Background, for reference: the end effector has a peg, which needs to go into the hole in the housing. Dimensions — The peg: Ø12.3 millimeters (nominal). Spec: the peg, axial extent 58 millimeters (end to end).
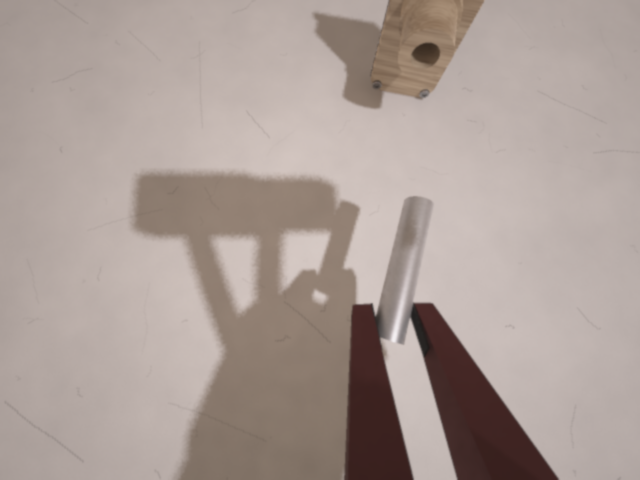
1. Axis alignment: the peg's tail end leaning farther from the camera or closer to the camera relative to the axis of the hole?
closer
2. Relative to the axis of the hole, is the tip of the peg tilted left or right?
right
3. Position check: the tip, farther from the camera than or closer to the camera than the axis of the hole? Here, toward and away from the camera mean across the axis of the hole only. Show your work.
Tip at (418, 203), hole at (425, 56)
Gap along the axis ≈ 79.6 mm
Pushed straight in, it lands at (434, 58)
Its miss has a component of 3.7 px farther from the camera
Scale that way ≈ 1.88 px/mm
Offset = 3.7 / 1.88 = 2.0 mm
Answer: farther
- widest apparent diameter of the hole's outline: 31 px
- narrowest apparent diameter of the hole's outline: 24 px
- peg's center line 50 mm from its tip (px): (392, 318)
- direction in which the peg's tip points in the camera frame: [0.29, -0.93, 0.24]
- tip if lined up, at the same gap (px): (407, 200)
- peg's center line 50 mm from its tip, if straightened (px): (405, 322)
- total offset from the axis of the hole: 5.1 mm
